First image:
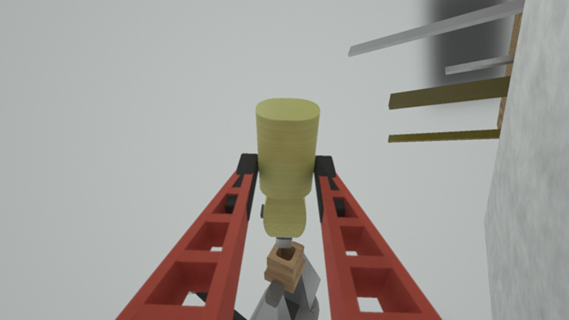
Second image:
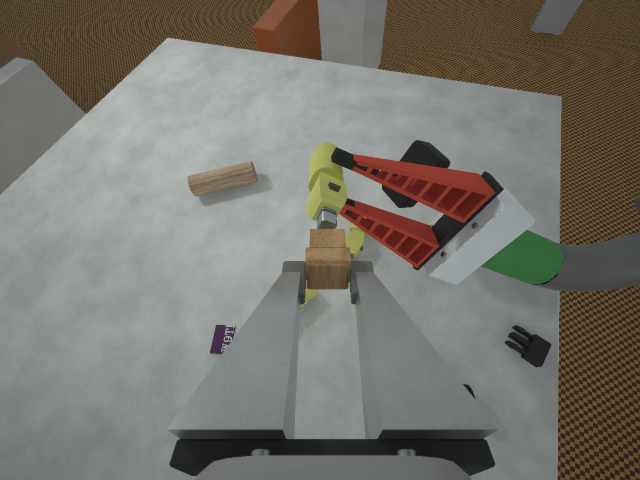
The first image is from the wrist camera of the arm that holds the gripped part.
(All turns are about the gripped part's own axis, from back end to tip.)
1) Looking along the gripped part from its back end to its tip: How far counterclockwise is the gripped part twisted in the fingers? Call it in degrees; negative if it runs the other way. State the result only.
0.0
